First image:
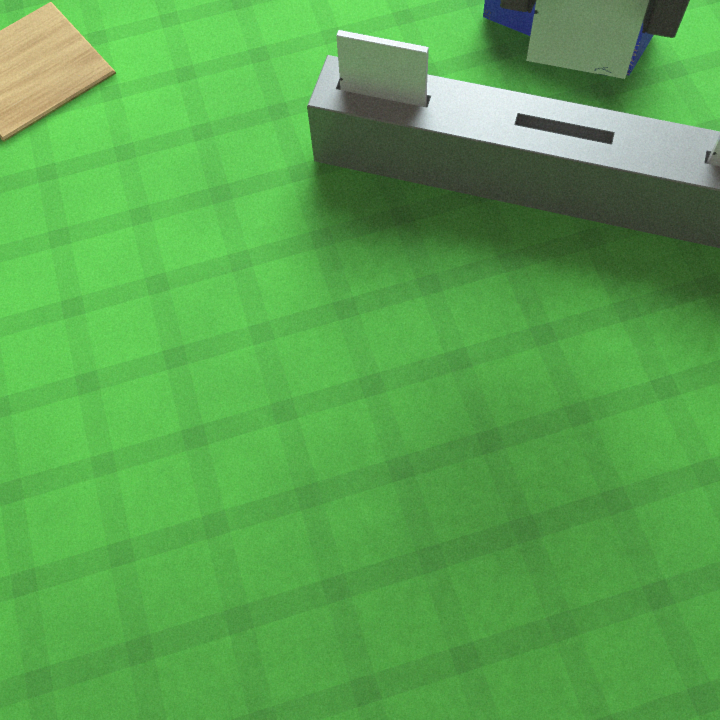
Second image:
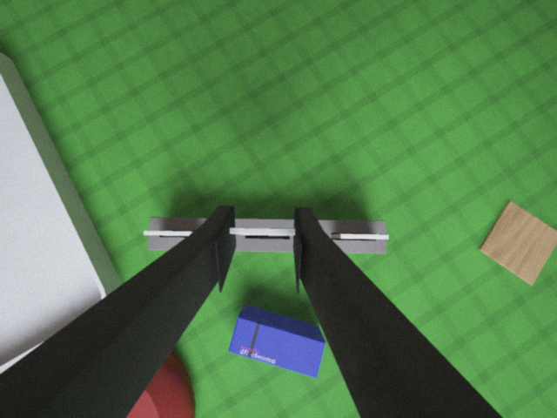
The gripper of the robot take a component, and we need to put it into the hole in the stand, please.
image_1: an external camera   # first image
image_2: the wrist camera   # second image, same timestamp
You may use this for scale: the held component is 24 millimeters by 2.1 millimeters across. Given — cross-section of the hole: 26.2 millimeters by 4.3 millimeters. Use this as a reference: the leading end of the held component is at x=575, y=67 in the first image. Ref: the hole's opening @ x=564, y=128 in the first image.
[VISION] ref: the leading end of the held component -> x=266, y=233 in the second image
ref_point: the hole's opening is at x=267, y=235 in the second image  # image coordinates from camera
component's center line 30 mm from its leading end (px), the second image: x=262, y=231
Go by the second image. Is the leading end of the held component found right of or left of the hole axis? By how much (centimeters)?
right, 0.09 cm
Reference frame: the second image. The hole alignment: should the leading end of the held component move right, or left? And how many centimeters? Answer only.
left, 0.09 cm
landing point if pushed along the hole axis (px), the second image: x=268, y=234
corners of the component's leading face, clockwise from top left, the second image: x=242, y=230, x=291, y=231, x=291, y=235, x=242, y=234
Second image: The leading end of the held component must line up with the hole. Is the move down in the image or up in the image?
down
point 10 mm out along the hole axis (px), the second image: x=266, y=234
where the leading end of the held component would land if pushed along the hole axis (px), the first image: x=560, y=129
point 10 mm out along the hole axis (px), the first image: x=570, y=103
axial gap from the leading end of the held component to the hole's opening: 2.36 cm
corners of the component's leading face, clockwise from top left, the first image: x=528, y=54, x=626, y=72, x=624, y=79, x=526, y=61
